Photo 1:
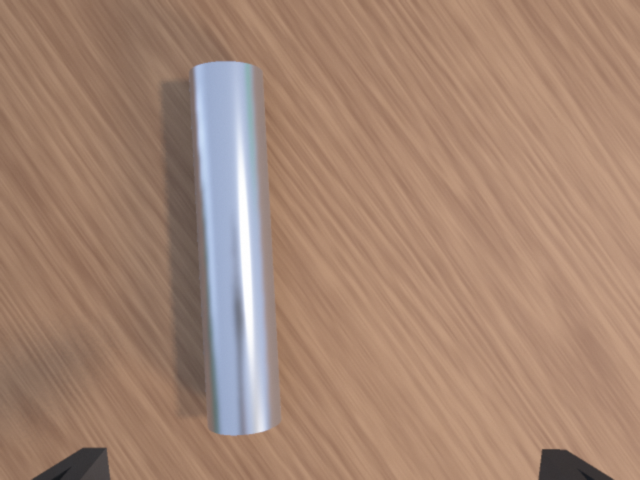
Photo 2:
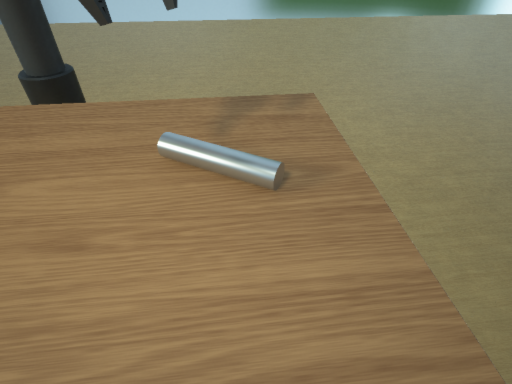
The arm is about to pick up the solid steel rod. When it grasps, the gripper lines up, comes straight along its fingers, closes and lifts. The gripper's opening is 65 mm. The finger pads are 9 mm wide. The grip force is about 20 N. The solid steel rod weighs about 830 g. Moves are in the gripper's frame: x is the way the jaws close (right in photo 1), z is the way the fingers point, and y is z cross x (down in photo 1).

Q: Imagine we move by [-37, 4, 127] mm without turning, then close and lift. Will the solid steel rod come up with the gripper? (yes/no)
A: no

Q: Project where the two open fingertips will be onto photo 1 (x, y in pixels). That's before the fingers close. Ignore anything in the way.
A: [142, 257] and [312, 257]

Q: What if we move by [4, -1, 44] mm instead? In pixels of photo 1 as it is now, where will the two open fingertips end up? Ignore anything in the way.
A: [198, 338] and [480, 339]

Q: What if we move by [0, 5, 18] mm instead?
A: [149, 431] and [498, 432]

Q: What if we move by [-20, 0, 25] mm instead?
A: [56, 389] and [387, 390]
